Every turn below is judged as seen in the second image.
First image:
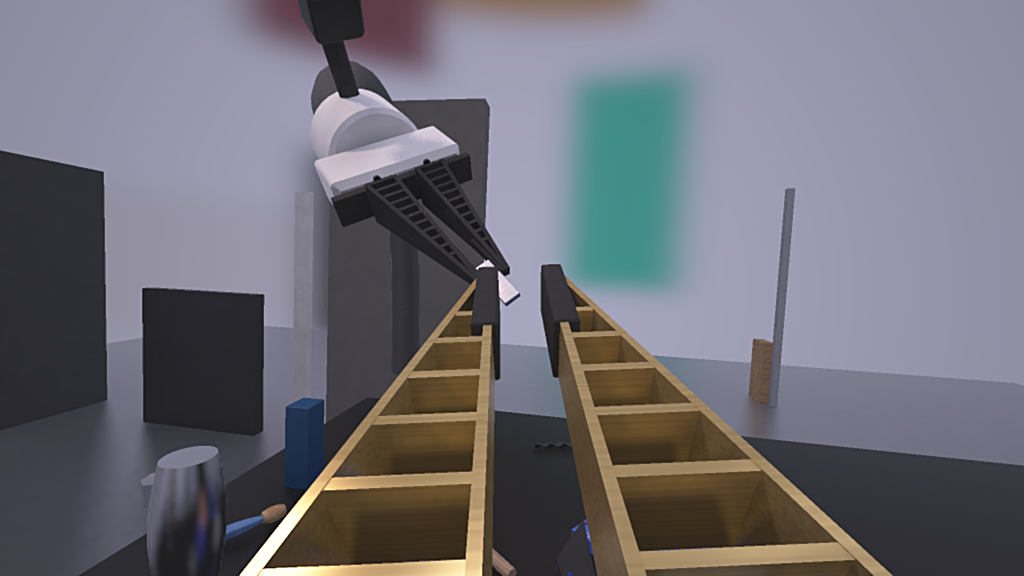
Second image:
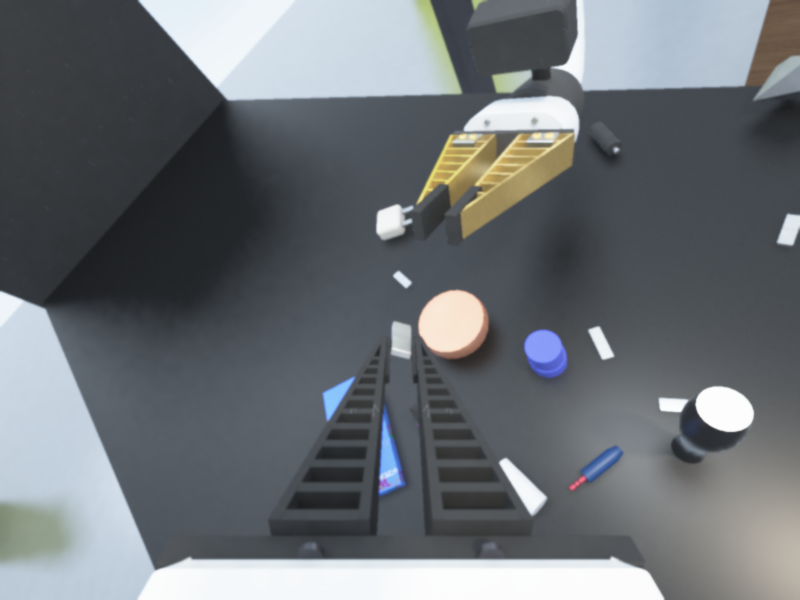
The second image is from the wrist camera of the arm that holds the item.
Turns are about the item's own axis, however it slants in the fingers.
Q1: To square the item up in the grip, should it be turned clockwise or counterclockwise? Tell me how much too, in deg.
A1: counterclockwise, 15°

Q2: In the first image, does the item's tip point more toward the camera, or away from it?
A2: toward

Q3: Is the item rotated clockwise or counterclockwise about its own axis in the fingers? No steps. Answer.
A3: clockwise
